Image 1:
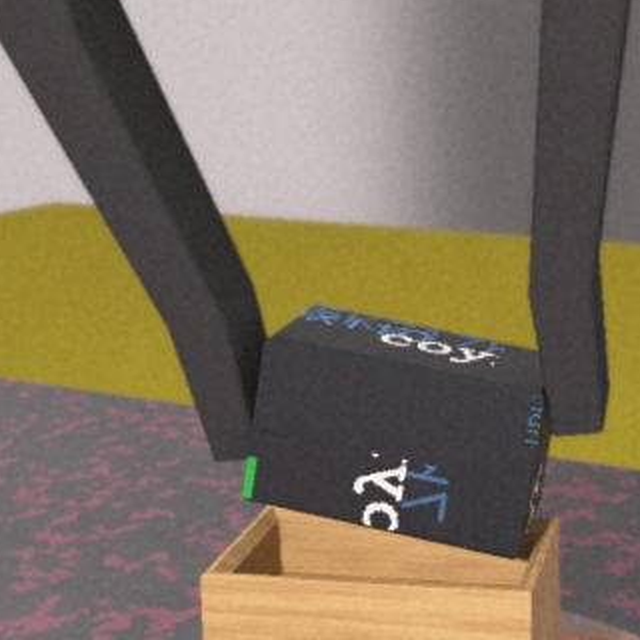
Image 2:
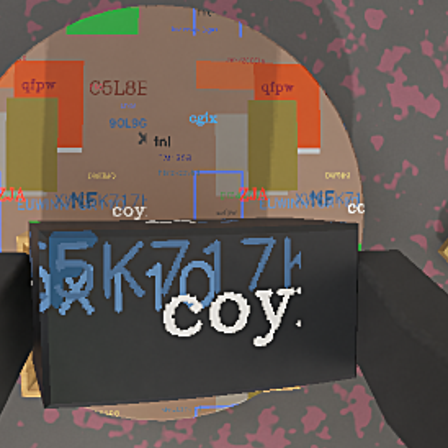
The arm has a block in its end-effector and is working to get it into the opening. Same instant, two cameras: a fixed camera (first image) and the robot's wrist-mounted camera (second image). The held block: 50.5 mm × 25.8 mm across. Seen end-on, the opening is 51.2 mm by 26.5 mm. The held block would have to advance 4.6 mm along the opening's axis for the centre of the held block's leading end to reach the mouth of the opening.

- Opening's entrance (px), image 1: [388, 544]
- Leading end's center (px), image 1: [396, 505]
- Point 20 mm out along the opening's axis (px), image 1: [386, 438]
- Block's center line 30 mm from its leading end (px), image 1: [420, 351]
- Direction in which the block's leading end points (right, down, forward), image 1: [-0.17, 0.98, 0.14]
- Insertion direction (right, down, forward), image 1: [0.01, 0.99, 0.12]
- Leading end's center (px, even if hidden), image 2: [161, 286]
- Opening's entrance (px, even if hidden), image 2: [162, 318]
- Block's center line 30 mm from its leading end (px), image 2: [211, 314]
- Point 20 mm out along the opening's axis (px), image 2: [171, 341]
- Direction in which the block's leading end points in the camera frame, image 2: [-0.29, 0.06, 0.96]
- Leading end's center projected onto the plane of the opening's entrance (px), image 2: [160, 283]
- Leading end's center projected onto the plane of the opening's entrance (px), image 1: [396, 528]

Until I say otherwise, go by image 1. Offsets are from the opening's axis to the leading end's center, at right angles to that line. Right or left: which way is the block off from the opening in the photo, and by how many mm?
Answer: Right, 1.5 mm

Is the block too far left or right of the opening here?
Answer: right

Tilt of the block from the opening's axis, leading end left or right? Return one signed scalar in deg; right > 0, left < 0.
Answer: -10

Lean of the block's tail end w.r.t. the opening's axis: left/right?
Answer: Right

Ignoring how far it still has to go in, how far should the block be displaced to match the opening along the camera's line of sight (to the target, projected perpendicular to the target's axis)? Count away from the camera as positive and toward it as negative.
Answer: -7.0 mm

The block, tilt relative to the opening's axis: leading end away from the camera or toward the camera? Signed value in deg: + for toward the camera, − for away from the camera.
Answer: -2

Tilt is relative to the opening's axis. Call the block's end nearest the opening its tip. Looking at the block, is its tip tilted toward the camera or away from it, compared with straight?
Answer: away

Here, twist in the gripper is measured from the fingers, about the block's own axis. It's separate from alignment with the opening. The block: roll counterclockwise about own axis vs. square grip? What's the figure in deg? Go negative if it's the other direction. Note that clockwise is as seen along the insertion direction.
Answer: 0

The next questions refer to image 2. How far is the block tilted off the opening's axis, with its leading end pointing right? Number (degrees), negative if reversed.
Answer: -10

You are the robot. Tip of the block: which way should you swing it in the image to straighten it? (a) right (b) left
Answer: a

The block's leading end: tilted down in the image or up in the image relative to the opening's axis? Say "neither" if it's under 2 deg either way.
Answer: neither
